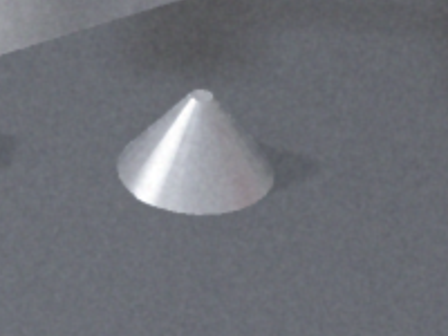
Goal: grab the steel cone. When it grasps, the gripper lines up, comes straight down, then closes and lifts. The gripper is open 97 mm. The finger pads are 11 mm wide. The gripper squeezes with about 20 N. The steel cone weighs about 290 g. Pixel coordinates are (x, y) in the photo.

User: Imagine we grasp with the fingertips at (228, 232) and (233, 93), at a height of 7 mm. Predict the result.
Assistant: It slips out of the fingers as they lift.
